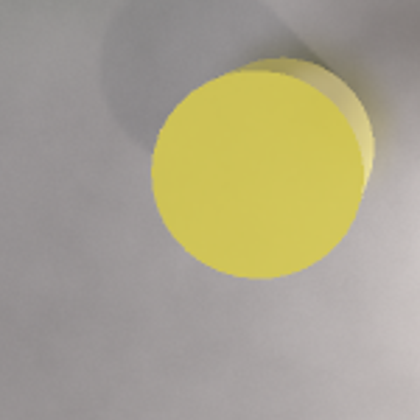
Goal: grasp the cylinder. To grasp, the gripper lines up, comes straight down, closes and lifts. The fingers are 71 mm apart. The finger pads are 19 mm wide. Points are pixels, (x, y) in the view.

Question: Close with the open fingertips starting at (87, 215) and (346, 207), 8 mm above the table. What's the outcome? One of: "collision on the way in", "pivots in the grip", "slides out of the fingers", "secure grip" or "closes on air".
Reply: collision on the way in
